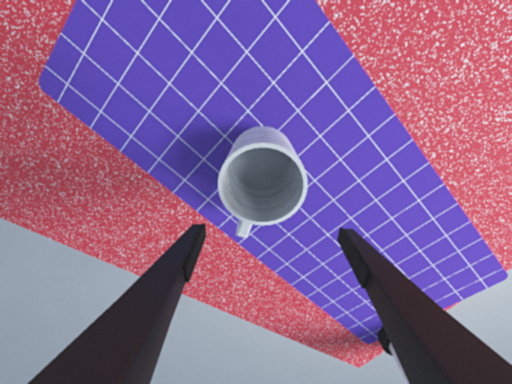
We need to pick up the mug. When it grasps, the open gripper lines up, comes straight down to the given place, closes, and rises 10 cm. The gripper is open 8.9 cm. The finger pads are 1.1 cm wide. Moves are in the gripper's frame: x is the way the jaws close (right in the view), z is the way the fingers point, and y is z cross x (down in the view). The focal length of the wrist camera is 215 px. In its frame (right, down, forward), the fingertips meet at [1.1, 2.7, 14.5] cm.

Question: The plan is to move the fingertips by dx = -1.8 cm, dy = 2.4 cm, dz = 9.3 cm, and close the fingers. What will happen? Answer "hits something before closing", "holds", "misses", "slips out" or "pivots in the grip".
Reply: holds
